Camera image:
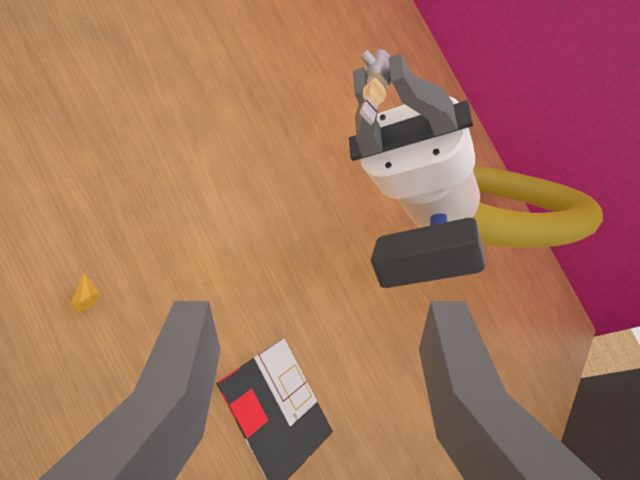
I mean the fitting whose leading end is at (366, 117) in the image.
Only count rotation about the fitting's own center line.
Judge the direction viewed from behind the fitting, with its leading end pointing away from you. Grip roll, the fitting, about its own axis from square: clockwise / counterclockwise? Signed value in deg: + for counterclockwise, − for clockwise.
-22
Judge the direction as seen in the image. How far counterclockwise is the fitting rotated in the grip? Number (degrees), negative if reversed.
22
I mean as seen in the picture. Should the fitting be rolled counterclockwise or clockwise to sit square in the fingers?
clockwise
